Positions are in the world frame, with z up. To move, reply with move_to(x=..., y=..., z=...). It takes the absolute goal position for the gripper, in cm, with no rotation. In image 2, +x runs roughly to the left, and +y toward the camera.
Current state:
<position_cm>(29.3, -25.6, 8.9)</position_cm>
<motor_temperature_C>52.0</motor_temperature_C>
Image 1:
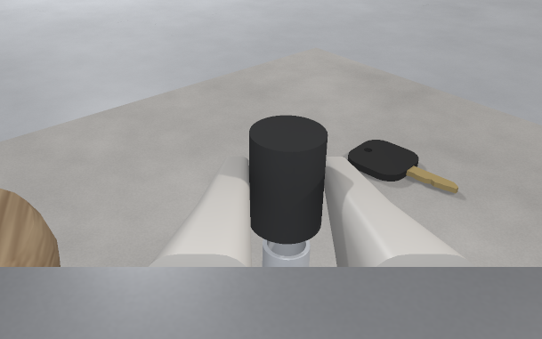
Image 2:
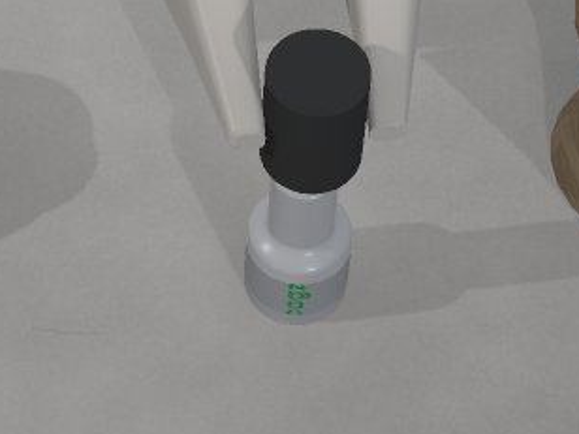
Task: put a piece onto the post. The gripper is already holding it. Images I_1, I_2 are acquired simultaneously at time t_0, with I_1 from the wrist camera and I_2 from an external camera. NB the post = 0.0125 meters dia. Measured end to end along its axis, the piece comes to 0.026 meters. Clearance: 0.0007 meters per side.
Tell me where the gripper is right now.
(29.3, -25.6, 8.9)
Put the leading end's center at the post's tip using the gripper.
move_to(x=29.4, y=-25.6, z=8.2)
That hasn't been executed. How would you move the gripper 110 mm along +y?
move_to(x=29.3, y=-14.6, z=8.9)
